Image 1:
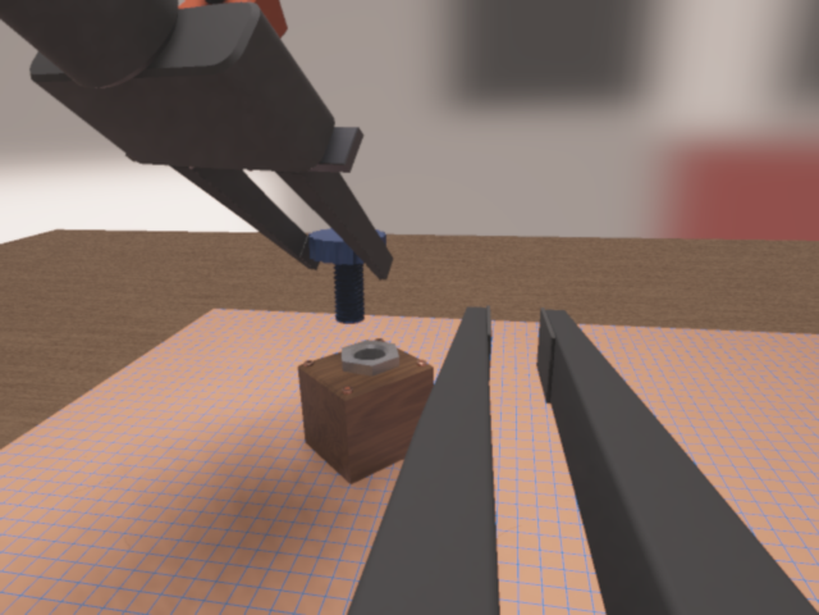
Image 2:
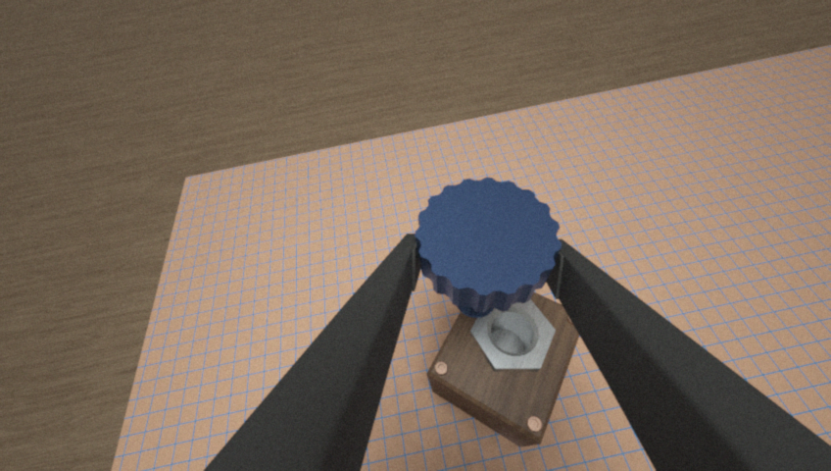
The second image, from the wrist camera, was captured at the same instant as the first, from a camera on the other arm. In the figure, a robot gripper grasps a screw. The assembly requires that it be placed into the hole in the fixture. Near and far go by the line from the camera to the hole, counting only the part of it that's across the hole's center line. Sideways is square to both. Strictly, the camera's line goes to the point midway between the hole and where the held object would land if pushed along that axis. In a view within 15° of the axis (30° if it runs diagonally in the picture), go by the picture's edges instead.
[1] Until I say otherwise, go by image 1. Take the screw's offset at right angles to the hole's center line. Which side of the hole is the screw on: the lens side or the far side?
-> the far side
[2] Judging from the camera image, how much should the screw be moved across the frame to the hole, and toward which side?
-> 11.3 mm toward the right
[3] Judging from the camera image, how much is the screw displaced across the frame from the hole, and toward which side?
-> 11.3 mm toward the left
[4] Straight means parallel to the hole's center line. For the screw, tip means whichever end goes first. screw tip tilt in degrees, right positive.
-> -2
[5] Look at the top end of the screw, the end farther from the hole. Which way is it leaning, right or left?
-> Right
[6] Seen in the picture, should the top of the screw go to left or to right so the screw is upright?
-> left
